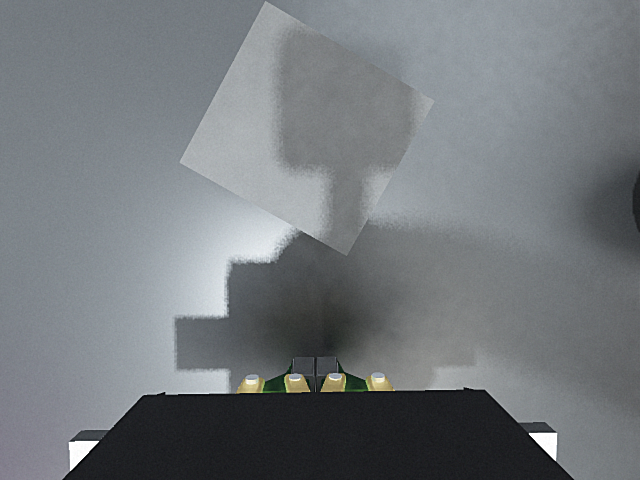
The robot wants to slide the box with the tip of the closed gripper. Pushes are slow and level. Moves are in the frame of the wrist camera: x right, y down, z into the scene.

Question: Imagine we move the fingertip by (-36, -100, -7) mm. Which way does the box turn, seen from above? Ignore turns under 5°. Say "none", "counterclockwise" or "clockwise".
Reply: clockwise
